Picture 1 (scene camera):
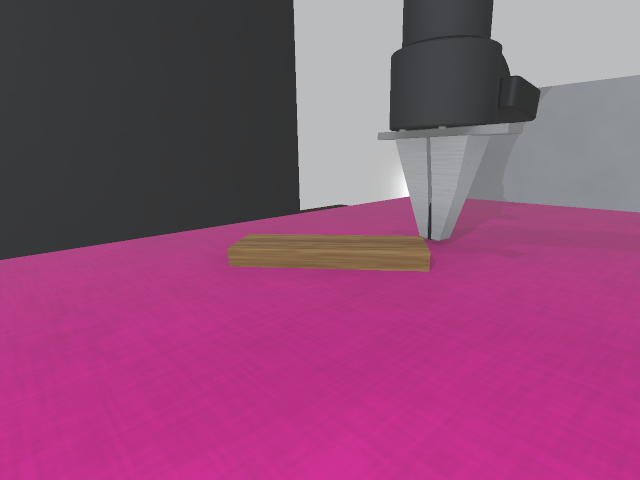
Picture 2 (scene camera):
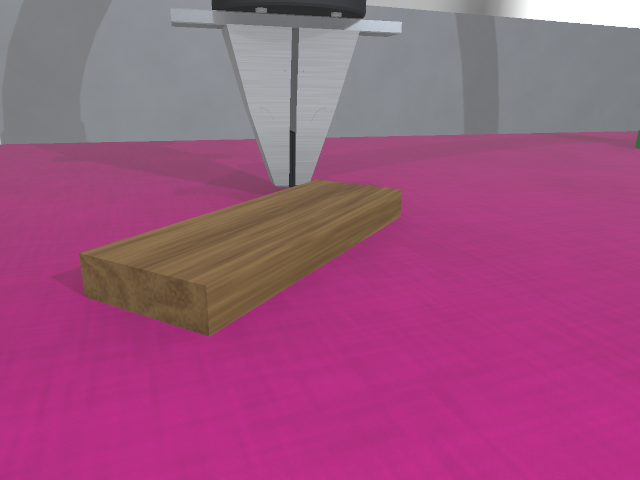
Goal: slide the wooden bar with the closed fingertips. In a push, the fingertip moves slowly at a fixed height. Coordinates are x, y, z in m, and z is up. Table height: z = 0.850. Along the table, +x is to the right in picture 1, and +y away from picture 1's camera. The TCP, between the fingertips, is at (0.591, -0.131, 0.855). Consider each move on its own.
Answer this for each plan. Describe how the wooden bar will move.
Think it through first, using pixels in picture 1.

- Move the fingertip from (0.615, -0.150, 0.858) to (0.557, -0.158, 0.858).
Center of mass: (329, 250)
Path: (476, 240) to (399, 244)
The line of the push goes through the center of mass.
That leaves almost no lever to turn it.
Answer: It slides along with almost no turn.

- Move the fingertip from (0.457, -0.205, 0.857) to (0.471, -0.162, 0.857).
Center of mass: (329, 250)
Path: (243, 268) to (275, 249)
Looking along the push, its line passes 0.036 m left of the center of mass.
Pushing on the left turns it clockwise.
Answer: It slides, and turns clockwise by about 20° (seen from above).

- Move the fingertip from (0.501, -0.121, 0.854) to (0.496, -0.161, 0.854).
Center of mass: (329, 250)
Path: (320, 239) to (311, 252)
Looking along the push, its line passes 0.012 m right of the center of mass.
Pushing on the right turns it counterclockwise.
Answer: It slides, and turns counterclockwise by about 20° (seen from above).

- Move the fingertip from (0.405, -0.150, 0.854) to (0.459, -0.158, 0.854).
Center of mass: (329, 250)
Path: (188, 250) to (260, 252)
The line of the push goes through the center of mass.
That leaves almost no lever to turn it.
Answer: It slides along with almost no turn.
